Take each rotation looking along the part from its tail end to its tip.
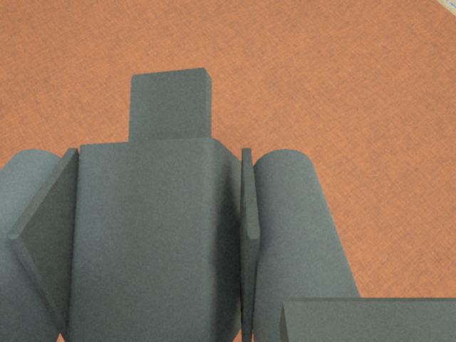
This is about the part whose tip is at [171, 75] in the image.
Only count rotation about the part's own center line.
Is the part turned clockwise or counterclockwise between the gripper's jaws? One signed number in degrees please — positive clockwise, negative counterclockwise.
-13
